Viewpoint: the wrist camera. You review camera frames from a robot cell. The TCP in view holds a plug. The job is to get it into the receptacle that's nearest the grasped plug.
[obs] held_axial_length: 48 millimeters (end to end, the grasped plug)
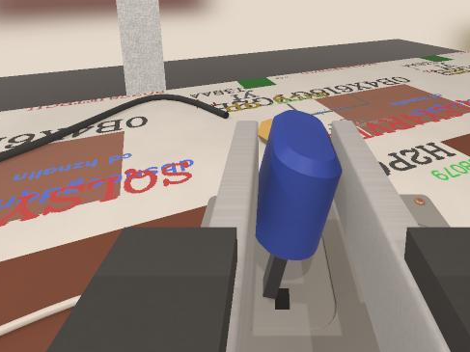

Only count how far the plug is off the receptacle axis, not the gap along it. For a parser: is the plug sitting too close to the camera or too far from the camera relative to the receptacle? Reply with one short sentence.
It is too far from the camera.

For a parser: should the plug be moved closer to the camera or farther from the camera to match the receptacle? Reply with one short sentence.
It should be moved closer to the camera.

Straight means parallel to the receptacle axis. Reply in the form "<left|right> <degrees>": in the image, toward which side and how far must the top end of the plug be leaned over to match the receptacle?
left 15

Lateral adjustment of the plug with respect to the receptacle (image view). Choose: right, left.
Right

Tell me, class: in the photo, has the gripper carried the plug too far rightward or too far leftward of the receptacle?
It has carried it too far leftward.
